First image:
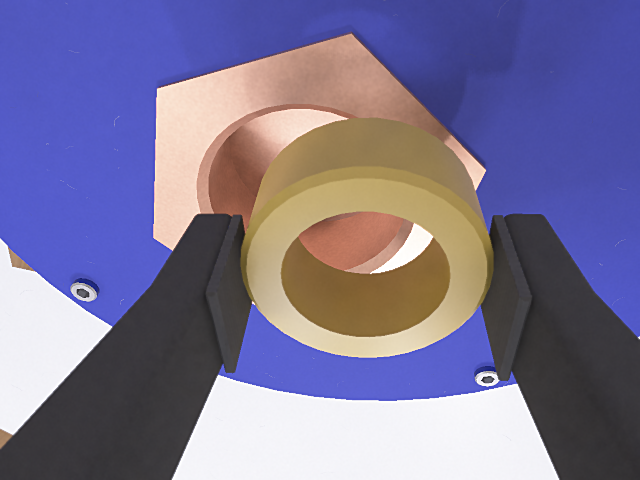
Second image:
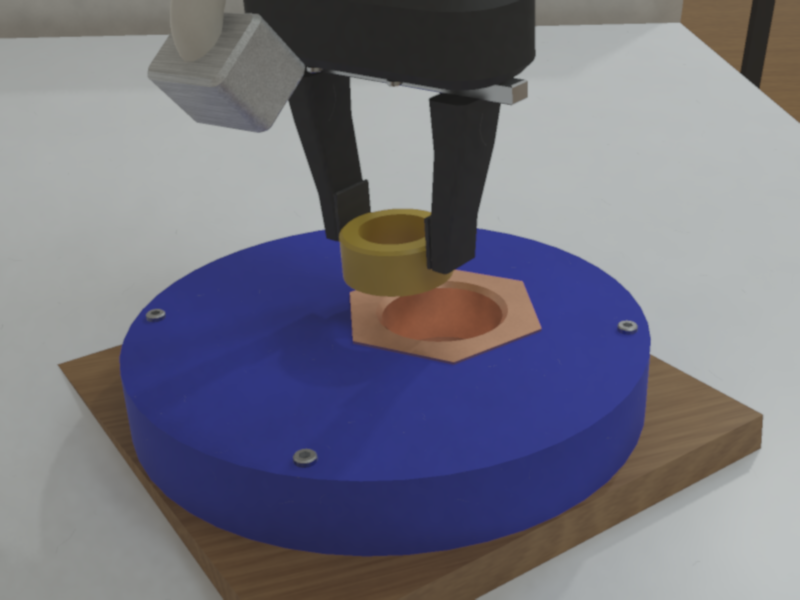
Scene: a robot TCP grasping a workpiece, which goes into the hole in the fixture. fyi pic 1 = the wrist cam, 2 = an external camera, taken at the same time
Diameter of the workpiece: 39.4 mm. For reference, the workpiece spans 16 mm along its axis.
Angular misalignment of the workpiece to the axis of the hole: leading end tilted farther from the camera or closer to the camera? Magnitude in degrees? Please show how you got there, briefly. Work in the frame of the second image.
Leading end at [398, 271]
10 mm back along its center line: [396, 245]
If it were straight, that would be at [397, 245]
The difference has a component of 0.1 px closer to the camera
At about 1.16 px/mm, that's 0.1 / 1.16 = 0.1 mm
Its back end leans asin(0.1 / 10) = 1° that way, so its leading end points farther from the camera
Answer: 1 deg farther
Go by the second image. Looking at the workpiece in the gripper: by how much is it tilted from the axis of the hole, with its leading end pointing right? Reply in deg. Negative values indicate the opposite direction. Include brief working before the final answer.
Leading end at [398, 271]
10 mm back along its center line: [396, 245]
If it were straight, that would be at [397, 245]
The difference has a component of 0.8 px left
At about 2.85 px/mm, that's 0.8 / 2.85 = 0.3 mm
Its back end leans asin(0.3 / 10) = 2° that way, so its leading end points right
Answer: 2
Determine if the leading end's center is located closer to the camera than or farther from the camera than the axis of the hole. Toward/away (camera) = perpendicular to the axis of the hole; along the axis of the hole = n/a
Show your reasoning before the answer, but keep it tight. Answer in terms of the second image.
The second image: leading end at [398, 271], hole at [441, 309]
The first image: leading end at [364, 219], hole at [305, 207]
Let g be the gap along the axis, d the offset away from the second image's camera, and s the offset to the right in the second image
s ≈ -15.1 mm
In the second image it looks 14.0 mm out along the axis: 0.89 g + 0.46 d + 0.01 s = 14.0
In the first image it looks 10.9 mm across the axis (right is positive): 0.79 d - 0.61 s = 10.9
Solving: g = 14.8 mm, d = 2.1 mm
Answer: farther
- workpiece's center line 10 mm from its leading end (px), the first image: [364, 254]
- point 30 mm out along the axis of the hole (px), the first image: [287, 310]
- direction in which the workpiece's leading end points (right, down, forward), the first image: [0.07, -0.62, 0.78]
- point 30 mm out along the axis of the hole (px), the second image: [440, 232]
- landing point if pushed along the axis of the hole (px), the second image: [400, 308]
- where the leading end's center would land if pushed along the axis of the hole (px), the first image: [366, 174]
